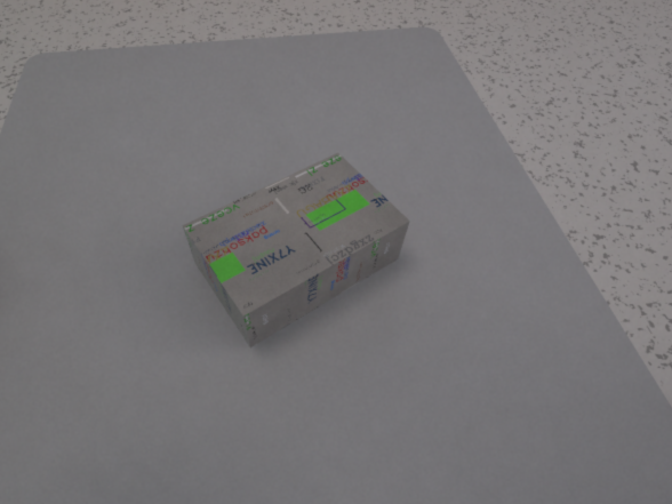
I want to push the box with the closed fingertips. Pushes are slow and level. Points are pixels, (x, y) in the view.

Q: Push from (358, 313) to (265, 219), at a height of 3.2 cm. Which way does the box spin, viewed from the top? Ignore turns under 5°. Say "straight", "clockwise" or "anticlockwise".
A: clockwise
